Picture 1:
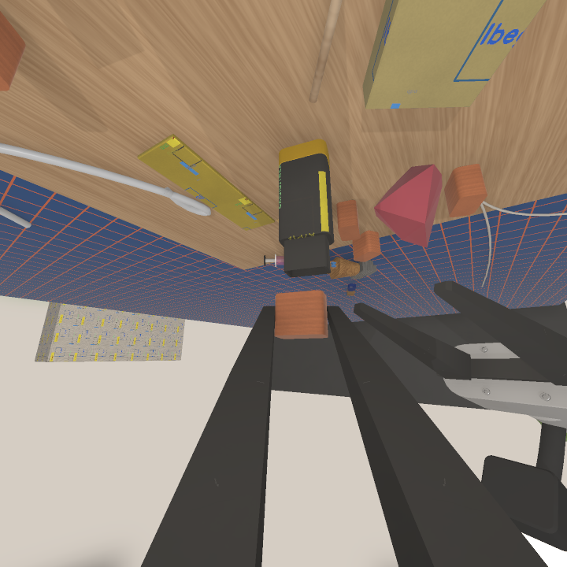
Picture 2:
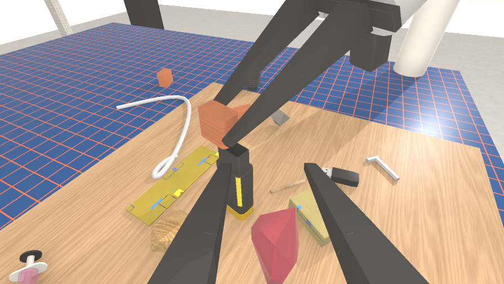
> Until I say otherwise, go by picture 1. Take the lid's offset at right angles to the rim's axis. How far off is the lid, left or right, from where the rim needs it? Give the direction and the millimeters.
4 mm left

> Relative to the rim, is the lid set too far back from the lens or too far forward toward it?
Too far back from the lens, 9 mm.

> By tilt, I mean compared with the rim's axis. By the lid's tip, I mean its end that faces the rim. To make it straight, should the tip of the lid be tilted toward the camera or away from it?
The tip should be tilted 3° toward the camera.

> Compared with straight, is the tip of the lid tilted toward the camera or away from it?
The tip is tilted 3° away from the camera.
